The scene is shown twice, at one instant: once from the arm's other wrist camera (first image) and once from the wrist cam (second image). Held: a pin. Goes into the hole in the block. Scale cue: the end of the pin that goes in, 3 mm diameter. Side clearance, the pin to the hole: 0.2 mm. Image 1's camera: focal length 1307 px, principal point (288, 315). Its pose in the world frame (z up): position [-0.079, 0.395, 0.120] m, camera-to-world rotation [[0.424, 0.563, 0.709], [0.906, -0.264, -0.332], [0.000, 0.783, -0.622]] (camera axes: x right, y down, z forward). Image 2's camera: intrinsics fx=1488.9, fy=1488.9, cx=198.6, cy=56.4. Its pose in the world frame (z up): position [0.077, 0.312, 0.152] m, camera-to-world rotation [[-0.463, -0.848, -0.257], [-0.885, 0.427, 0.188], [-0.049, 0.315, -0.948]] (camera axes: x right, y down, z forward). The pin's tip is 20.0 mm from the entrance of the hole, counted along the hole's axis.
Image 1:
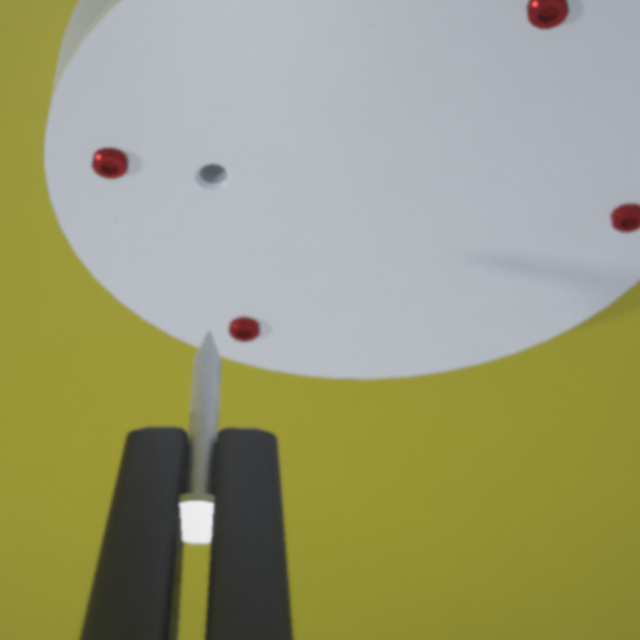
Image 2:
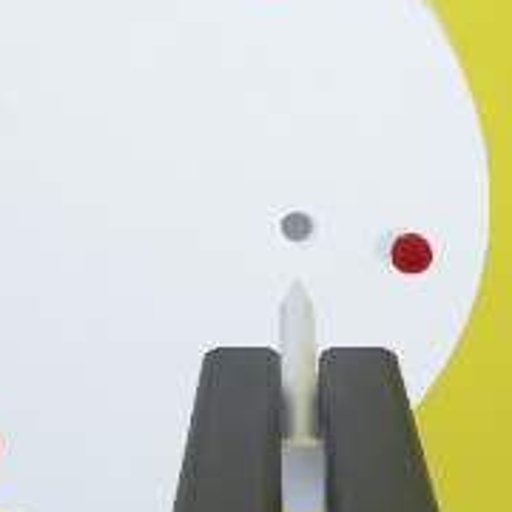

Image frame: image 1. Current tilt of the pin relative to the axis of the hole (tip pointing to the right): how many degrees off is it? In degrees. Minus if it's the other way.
1
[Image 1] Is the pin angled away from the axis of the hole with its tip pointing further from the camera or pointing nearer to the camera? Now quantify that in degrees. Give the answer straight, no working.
7° further
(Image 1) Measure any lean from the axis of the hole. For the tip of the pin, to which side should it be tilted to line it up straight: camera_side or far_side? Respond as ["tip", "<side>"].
["tip", "camera_side"]
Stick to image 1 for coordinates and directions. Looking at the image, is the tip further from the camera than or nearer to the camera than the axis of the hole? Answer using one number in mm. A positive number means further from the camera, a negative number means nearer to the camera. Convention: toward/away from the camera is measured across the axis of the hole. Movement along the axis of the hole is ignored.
4
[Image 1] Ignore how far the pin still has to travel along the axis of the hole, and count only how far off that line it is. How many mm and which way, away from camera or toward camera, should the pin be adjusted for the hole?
4 mm toward the camera.
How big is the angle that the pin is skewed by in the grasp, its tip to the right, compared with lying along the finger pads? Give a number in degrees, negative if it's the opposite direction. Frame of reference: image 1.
0
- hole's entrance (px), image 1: (213, 177)
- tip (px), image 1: (209, 332)
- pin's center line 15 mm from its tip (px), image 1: (202, 434)
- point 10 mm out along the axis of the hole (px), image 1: (210, 240)
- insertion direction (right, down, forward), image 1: [0.00, -0.78, 0.62]
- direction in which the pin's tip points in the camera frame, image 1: [0.00, -0.70, 0.72]
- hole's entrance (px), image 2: (295, 229)
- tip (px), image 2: (296, 280)
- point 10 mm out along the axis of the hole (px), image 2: (297, 272)
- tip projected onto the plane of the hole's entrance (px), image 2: (294, 191)
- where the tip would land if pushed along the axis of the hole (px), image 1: (215, 201)
